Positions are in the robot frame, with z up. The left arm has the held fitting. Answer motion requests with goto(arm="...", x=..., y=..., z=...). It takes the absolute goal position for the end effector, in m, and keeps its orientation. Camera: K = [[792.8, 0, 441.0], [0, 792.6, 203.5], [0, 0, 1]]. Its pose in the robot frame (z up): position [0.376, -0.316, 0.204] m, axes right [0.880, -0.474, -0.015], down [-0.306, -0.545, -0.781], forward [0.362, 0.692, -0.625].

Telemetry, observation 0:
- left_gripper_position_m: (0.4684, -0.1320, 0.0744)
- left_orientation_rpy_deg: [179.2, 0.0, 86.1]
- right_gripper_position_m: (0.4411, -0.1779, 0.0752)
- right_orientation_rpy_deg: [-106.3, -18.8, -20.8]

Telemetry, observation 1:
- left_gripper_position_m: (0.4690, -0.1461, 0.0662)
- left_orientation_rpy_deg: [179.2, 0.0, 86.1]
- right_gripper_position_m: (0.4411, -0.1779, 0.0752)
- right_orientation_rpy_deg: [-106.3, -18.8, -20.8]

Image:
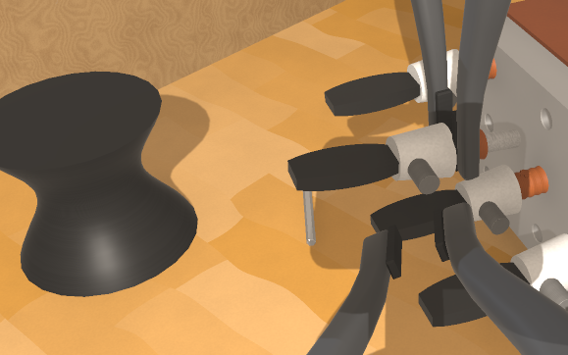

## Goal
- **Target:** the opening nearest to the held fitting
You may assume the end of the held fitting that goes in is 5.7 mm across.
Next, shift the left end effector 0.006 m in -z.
goto(arm="left", x=0.4690, y=-0.1461, z=0.0602)
